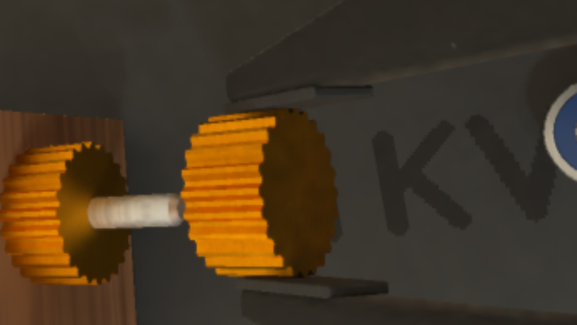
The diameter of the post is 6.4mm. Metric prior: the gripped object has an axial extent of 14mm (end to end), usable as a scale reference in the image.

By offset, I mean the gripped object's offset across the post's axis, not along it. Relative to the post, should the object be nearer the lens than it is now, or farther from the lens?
Farther
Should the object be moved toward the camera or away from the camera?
away from the camera
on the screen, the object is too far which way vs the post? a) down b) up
b
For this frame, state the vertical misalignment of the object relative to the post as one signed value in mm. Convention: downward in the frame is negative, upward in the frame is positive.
+2.2 mm
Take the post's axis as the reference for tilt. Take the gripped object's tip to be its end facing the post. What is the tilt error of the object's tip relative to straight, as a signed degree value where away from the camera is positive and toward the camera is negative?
+5°
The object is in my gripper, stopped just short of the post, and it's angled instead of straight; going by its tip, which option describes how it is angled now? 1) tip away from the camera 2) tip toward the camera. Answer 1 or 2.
1
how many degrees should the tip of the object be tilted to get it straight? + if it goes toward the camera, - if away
+5°
